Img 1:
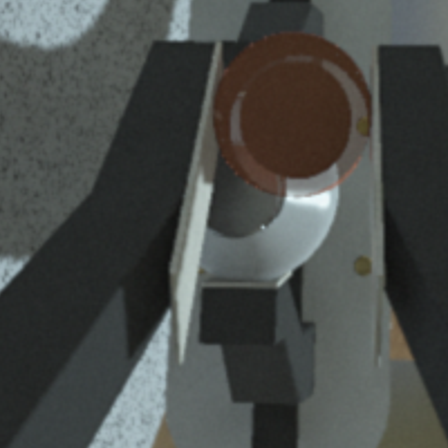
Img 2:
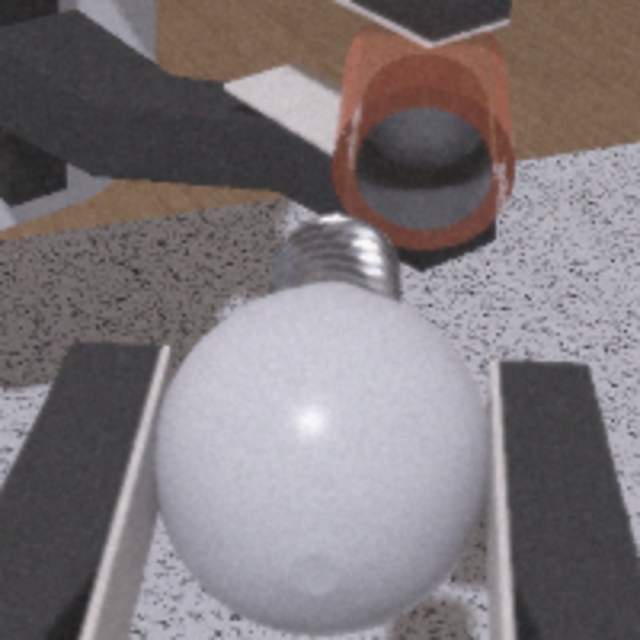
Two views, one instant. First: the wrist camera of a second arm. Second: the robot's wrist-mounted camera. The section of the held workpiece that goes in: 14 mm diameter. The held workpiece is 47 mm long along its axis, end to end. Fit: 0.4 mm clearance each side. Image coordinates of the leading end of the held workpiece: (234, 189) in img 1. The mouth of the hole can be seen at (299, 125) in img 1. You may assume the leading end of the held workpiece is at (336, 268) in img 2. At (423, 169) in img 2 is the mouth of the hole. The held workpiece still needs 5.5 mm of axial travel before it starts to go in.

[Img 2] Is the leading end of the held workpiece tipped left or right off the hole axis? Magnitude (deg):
left, 1 degree

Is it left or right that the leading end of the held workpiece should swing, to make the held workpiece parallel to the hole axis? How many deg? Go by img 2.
right, 1 degree

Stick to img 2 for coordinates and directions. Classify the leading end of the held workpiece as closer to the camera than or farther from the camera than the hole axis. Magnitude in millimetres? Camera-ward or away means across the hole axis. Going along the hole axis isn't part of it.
farther, 10 mm

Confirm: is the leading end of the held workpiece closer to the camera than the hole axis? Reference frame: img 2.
no
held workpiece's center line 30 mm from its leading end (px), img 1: (250, 187)
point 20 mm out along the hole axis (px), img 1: (303, 133)
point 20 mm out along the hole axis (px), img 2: (421, 268)
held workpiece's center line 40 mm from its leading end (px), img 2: (319, 519)
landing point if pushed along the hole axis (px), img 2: (339, 241)
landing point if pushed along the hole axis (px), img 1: (231, 188)
